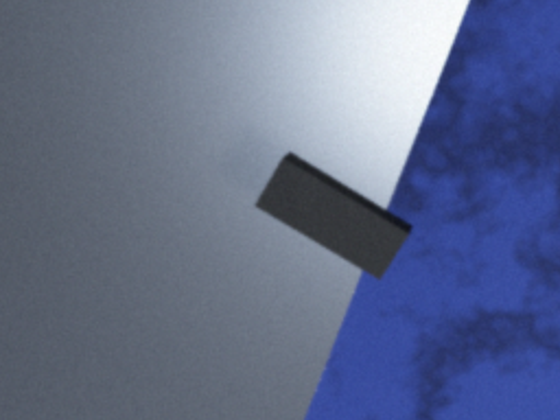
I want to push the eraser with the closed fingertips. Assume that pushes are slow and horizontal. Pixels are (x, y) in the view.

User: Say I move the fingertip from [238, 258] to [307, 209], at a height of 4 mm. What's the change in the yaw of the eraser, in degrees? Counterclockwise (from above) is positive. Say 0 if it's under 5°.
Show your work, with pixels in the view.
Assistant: In the view, it goes mostly right.
The center of mass is at [335, 216].
The push's line passes above the center of mass.
Pushing right, above the center of mass, turns it clockwise.
Answer: -23
